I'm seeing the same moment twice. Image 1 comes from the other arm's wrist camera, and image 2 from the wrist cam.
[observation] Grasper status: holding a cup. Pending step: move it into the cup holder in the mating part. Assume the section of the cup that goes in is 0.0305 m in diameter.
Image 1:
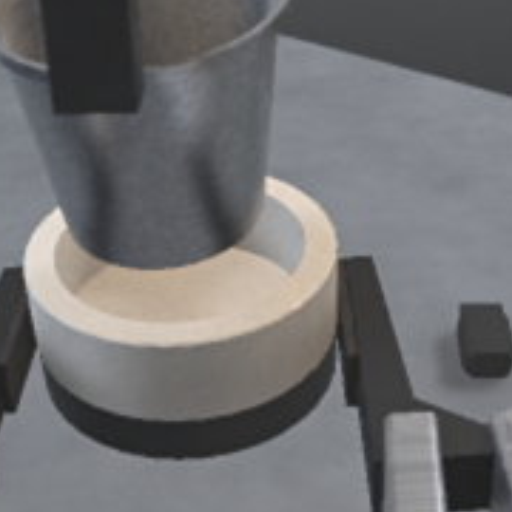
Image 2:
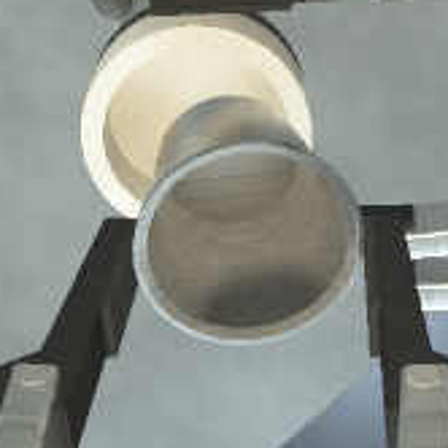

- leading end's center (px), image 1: [164, 204]
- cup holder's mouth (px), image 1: [178, 244]
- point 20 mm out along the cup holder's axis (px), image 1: [168, 137]
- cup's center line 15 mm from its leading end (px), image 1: [152, 122]
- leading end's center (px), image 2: [229, 162]
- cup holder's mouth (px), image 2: [196, 137]
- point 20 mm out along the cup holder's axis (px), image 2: [194, 177]
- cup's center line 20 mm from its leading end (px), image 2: [240, 208]
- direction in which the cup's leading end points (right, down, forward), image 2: [-0.16, -0.37, 0.91]
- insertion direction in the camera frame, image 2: [-0.07, -0.36, 0.93]
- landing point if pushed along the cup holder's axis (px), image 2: [229, 138]
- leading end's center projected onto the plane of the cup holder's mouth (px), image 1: [171, 270]
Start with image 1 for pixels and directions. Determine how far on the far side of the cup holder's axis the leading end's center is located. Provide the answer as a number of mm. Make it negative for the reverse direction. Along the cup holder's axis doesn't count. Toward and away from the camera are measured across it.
-7.1
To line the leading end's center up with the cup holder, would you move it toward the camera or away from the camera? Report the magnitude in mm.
7.1 mm away
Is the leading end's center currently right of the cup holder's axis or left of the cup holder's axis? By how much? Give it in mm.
1.6 mm left
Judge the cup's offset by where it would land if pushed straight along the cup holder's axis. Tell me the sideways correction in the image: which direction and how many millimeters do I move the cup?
Right, 1.6 mm
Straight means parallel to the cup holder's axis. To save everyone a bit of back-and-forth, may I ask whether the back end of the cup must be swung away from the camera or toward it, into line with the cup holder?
Away
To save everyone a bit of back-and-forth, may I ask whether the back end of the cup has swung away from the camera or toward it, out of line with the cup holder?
Toward
